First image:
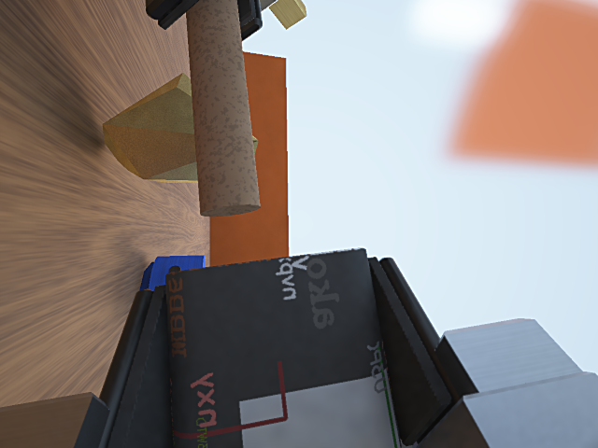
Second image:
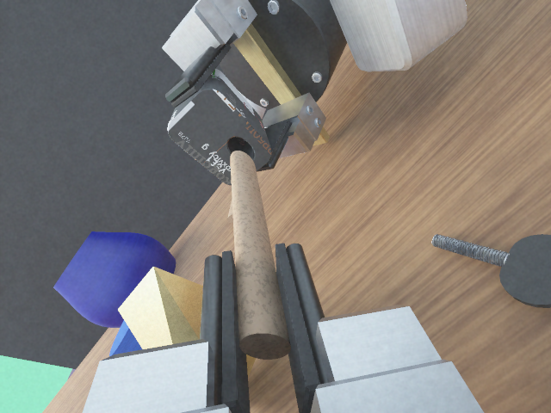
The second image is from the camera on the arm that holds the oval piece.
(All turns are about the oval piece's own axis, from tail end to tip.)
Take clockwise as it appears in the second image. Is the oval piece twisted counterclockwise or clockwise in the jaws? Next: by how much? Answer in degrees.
counterclockwise, 26°
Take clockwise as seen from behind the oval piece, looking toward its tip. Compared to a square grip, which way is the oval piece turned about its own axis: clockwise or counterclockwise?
counterclockwise
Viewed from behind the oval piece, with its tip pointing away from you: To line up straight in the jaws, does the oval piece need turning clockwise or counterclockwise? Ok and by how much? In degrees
clockwise, 26°
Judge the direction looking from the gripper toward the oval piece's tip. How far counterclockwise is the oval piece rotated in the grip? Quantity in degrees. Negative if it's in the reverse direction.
26
